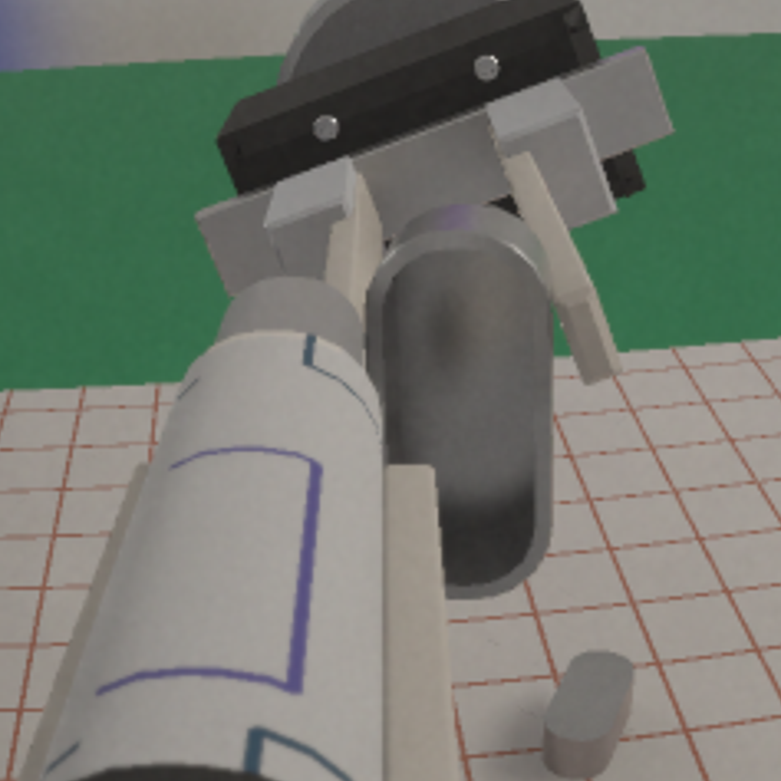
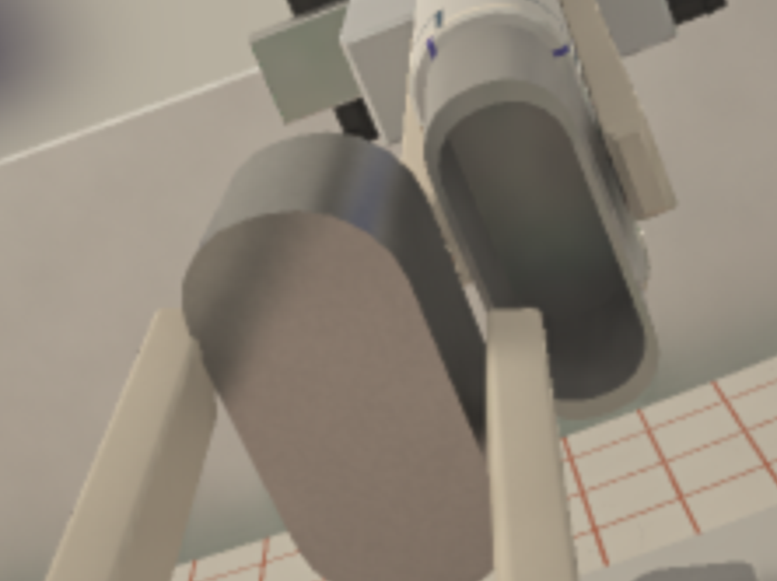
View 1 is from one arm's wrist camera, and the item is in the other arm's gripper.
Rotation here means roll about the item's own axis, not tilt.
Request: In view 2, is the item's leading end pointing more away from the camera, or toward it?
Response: away
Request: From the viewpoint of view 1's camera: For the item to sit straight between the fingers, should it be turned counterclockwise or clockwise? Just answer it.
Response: counterclockwise
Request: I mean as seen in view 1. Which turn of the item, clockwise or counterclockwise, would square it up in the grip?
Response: counterclockwise
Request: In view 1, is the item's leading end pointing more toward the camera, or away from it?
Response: toward
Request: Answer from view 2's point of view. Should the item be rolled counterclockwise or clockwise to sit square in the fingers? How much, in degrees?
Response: 19° clockwise
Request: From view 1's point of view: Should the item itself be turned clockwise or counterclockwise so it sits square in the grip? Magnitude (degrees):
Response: 19° counterclockwise
